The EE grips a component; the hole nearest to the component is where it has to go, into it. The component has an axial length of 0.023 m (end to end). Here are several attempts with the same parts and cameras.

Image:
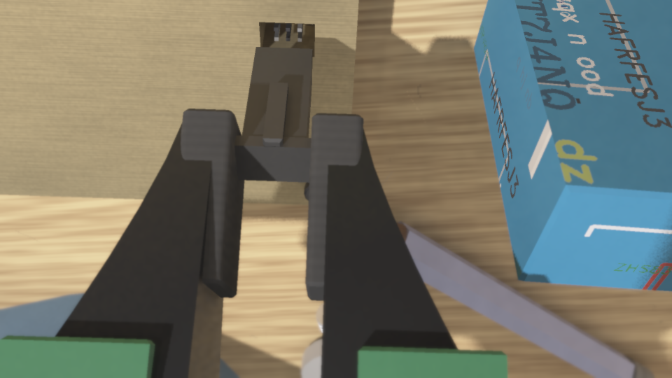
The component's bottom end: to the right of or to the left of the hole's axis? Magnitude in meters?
0.000 m
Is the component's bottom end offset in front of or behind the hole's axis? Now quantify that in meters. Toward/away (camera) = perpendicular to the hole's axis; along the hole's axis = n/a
0.000 m
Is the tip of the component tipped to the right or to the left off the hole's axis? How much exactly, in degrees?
0°
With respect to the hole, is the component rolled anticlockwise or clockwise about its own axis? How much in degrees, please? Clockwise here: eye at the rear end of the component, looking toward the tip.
0°

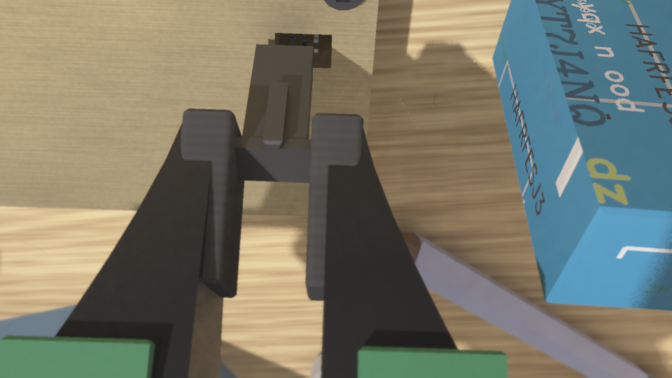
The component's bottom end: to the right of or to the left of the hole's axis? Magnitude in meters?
0.003 m left
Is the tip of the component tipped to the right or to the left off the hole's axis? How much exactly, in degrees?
0°
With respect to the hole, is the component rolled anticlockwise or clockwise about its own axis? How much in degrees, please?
0°
